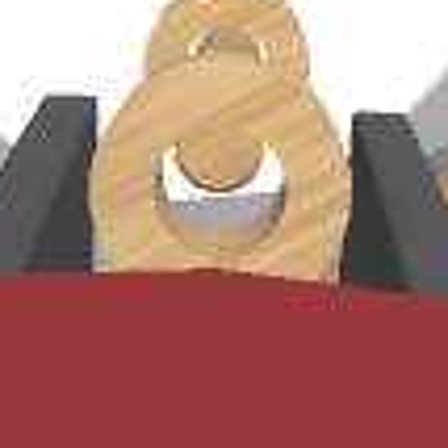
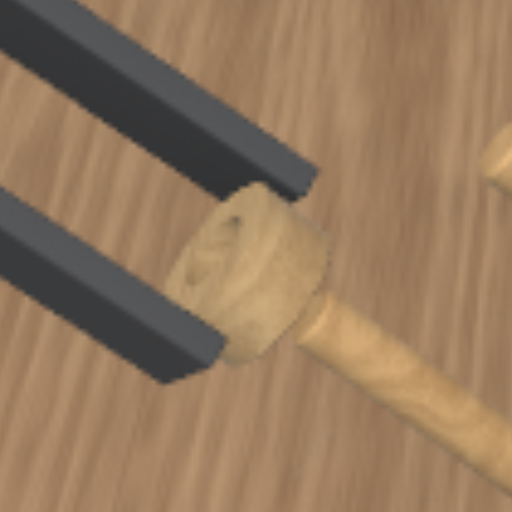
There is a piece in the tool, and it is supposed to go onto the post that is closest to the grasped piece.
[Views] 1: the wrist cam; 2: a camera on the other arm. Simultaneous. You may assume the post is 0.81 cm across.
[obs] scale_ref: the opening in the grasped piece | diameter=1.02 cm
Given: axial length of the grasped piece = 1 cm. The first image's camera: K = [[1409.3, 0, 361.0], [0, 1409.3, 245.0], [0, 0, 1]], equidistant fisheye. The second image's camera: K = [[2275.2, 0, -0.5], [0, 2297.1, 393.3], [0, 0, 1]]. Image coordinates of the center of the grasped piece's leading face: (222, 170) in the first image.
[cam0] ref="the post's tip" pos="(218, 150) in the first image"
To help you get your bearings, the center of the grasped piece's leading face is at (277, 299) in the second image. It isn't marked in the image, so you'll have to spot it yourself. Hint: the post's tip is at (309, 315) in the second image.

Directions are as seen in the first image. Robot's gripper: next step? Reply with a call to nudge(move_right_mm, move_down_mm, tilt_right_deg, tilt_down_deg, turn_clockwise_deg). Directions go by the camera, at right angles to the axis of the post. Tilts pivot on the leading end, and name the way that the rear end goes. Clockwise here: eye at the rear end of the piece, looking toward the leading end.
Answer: nudge(-0.4, -0.8, 0, 3, 0)
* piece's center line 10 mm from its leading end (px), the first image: (220, 191)
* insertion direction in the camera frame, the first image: [-0.08, -0.27, 0.96]
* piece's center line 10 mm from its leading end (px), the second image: (215, 253)
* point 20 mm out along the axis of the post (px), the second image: (181, 224)
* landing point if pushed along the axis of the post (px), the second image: (305, 319)
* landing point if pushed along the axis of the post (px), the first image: (223, 158)
